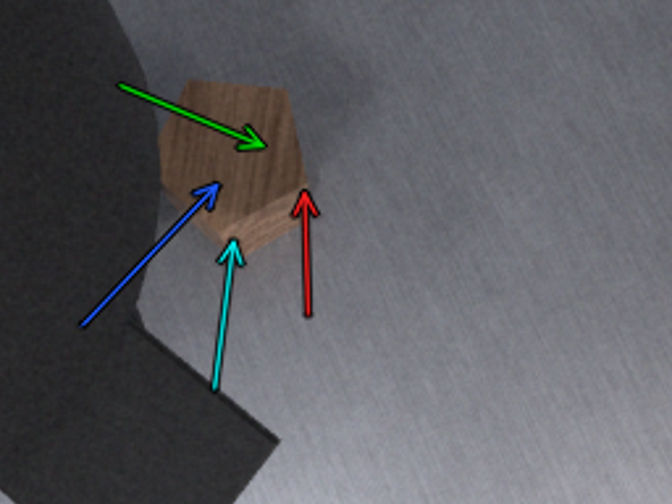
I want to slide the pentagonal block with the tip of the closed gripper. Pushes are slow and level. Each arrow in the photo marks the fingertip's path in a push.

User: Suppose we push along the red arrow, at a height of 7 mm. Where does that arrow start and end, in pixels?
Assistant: From (308, 314) to (304, 193)

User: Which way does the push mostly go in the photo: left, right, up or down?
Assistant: up

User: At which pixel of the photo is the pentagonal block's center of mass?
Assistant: (237, 172)

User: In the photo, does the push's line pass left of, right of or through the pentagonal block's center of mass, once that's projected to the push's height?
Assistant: Right of it

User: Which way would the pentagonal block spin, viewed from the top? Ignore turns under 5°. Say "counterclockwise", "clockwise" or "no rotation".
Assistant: counterclockwise
